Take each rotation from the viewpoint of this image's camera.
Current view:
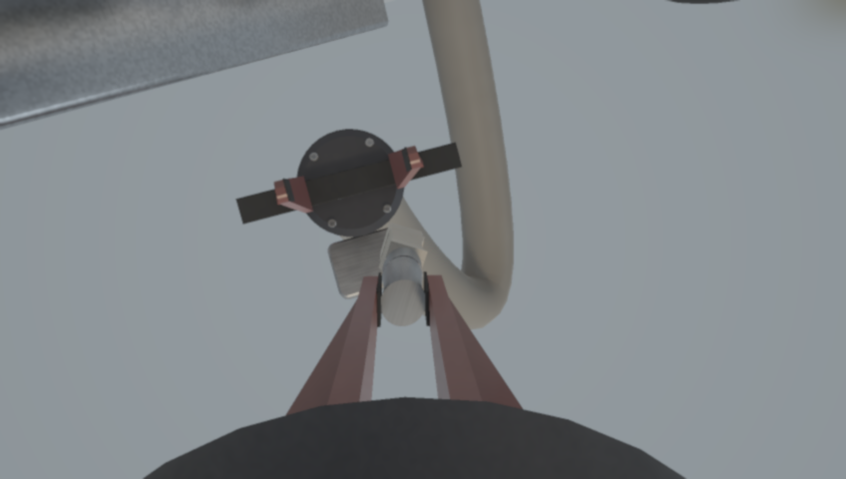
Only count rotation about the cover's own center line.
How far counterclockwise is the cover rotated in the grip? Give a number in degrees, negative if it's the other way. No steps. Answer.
-18
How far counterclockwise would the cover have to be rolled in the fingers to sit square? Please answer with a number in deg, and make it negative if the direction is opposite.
18
